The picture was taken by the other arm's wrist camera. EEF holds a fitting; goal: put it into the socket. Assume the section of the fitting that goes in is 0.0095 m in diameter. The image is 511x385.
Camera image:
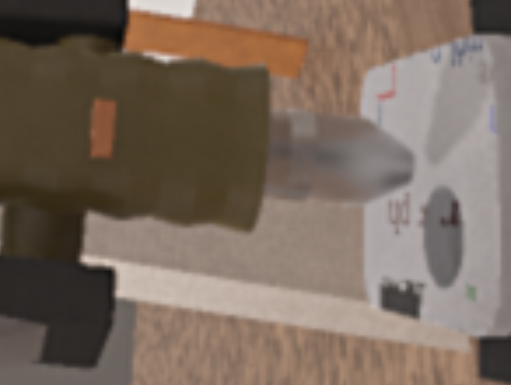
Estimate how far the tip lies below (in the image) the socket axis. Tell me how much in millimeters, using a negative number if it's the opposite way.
-7
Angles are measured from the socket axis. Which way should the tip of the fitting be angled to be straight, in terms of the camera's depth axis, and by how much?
Away from the camera, 3°
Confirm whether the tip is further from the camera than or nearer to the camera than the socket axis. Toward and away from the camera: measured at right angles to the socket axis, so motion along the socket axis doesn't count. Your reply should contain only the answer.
further
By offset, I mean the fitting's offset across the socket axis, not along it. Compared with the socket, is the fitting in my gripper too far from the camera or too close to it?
It's too far from the camera.
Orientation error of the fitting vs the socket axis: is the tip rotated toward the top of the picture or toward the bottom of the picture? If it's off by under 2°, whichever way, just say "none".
down
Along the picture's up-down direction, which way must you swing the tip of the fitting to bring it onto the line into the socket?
Upward
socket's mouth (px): x=442, y=236
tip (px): x=408, y=167
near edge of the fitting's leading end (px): x=414, y=166
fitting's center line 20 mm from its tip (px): x=234, y=148
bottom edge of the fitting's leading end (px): x=407, y=186
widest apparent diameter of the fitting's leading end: 38 px
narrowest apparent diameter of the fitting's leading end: 12 px
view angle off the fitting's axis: 70°
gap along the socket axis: 2 mm
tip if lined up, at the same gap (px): x=426, y=237
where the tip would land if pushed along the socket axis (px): x=424, y=167
